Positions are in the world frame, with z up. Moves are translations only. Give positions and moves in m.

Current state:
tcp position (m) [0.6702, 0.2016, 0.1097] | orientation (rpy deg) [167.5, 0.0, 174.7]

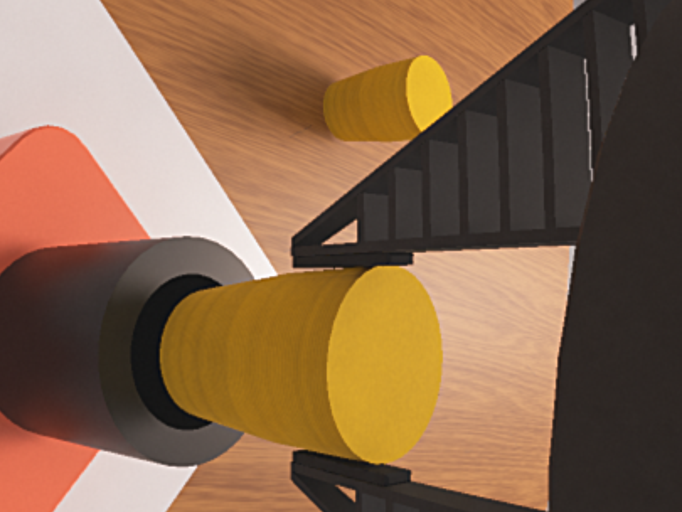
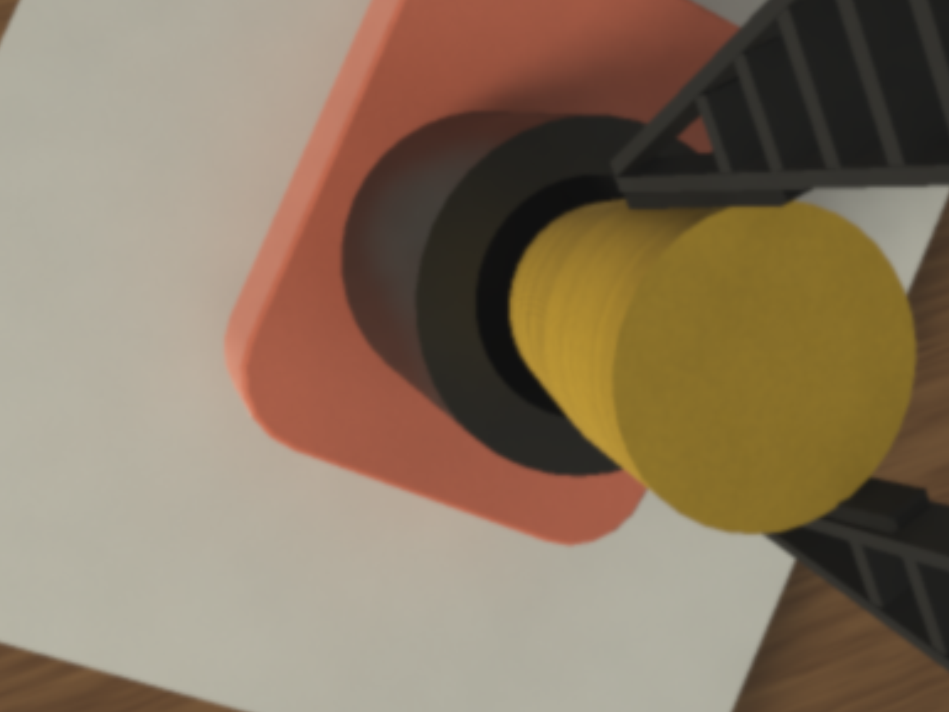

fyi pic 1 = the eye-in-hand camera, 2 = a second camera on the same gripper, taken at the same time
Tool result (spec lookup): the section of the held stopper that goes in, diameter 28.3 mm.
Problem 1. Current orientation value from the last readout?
[167.5, 0.0, 174.7]
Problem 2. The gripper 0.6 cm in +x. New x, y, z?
[0.6762, 0.2016, 0.1097]
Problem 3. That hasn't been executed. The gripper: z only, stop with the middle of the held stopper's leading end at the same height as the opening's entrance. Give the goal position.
[0.6702, 0.2016, 0.1054]
